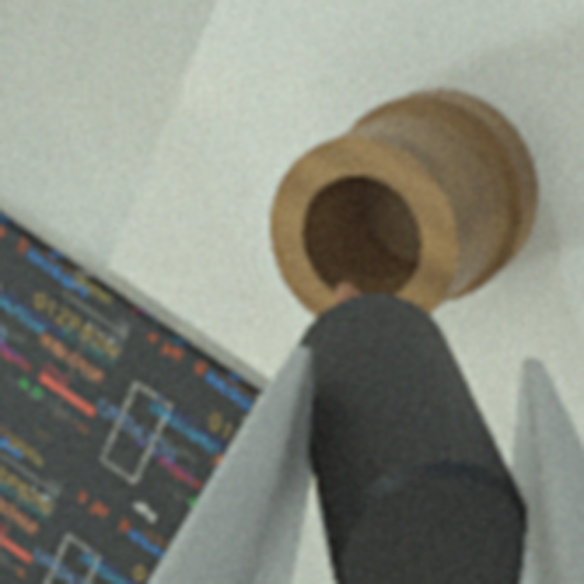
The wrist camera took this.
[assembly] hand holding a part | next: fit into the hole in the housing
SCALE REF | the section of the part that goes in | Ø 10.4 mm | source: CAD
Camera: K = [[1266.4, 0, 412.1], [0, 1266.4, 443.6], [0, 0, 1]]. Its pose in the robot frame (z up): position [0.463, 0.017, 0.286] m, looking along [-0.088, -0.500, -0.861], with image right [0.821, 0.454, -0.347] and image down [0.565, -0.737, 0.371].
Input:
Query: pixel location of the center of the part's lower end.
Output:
[345, 289]
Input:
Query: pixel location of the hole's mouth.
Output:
[360, 240]
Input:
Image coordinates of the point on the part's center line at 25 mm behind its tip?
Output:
[372, 369]
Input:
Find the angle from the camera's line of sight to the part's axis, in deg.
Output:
22
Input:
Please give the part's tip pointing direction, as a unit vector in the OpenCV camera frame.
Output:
[-0.17, -0.47, 0.87]
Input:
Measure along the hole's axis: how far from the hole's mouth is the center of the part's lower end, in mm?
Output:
11.4 mm
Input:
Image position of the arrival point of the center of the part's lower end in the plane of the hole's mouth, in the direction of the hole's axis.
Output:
[377, 267]
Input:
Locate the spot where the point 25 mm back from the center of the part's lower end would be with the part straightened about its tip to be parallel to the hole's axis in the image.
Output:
[259, 347]
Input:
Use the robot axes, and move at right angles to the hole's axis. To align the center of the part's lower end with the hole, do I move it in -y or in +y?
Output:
+y
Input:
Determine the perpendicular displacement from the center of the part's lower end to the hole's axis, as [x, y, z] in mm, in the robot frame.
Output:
[-3.9, 2.1, 0.0]
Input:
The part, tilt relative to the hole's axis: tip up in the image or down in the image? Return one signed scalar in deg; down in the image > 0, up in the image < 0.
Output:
-5
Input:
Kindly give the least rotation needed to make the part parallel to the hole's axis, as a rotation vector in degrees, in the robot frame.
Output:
[10, -29, 0]
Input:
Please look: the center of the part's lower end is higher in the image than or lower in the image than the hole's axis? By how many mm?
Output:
3.7 mm lower
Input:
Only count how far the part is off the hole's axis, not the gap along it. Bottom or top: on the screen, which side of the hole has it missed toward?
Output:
bottom
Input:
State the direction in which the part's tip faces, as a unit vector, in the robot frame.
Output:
[-0.48, -0.16, -0.86]
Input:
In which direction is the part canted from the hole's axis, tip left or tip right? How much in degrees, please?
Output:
30 degrees left
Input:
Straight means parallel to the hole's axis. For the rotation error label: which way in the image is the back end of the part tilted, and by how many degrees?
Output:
Right, 30°
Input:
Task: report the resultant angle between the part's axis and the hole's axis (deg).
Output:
31
